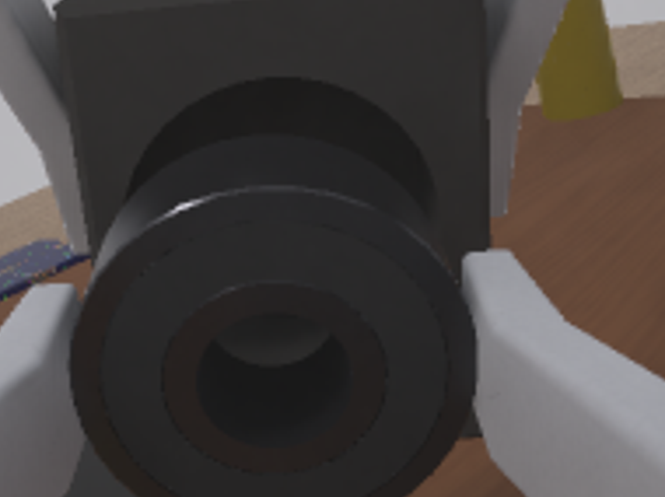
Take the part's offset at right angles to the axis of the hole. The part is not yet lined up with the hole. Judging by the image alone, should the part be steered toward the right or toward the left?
Toward the right

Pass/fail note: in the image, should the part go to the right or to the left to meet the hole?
To the right

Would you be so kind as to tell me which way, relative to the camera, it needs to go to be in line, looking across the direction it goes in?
Toward the camera

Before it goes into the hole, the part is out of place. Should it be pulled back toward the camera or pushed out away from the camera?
Pulled back
